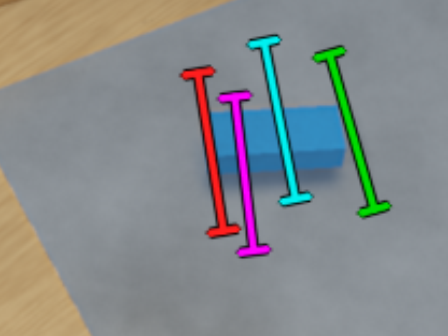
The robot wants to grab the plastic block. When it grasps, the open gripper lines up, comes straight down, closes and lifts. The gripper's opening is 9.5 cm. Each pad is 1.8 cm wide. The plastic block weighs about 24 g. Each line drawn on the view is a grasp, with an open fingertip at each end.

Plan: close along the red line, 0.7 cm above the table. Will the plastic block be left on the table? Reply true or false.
false
